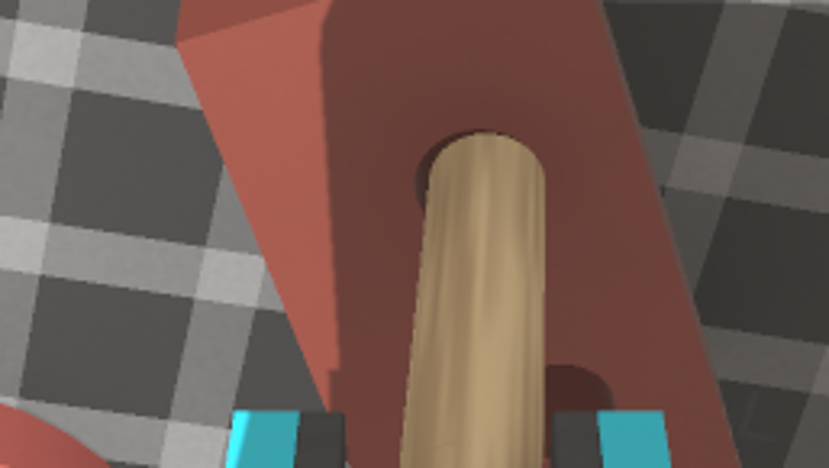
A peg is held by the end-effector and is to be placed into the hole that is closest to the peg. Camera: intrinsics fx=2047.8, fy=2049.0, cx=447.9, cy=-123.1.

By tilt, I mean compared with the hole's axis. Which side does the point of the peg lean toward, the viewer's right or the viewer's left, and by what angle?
The viewer's right, 6°
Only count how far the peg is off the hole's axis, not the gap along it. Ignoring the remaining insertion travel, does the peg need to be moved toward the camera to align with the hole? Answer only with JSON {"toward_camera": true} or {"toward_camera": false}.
{"toward_camera": false}
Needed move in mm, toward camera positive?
-1 mm
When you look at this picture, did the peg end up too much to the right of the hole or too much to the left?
right
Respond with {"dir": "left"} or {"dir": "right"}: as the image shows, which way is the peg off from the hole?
{"dir": "right"}
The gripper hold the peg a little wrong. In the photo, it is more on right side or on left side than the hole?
Right side
